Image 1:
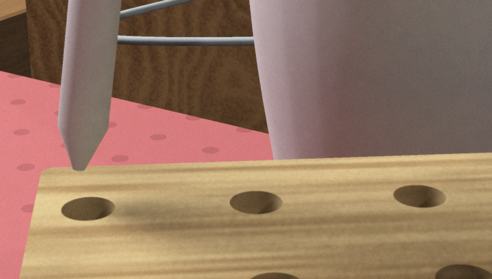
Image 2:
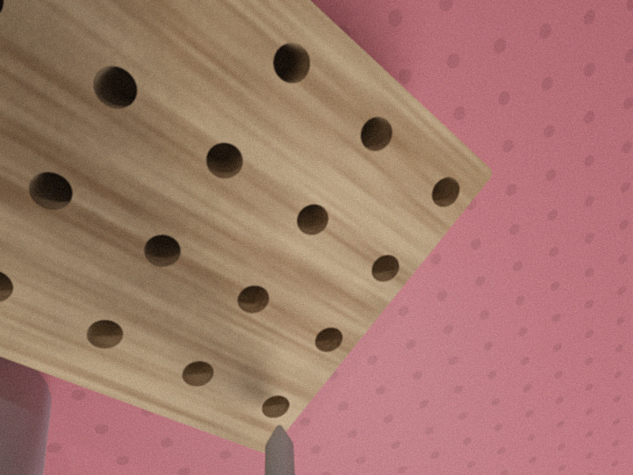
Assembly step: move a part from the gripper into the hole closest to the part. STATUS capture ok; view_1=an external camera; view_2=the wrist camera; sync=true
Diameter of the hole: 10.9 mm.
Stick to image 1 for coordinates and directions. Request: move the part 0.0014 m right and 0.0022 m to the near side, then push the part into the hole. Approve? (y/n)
No. Tilt the part's tail end 8 deg left and 4 deg to the near side, pivoting on its tip. Then make that move, and guide it straight in.
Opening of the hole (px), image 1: (88,208)
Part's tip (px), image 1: (78,168)
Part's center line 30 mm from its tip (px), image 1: (92,23)
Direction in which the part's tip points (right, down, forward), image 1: [-0.14, 0.95, 0.30]
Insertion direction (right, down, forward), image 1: [0.00, 0.92, 0.39]
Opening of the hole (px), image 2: (275,406)
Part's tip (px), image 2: (279,427)
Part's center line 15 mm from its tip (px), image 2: (279,460)
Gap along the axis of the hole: 0.0079 m
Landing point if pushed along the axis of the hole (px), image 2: (275,412)
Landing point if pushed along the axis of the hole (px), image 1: (80,204)
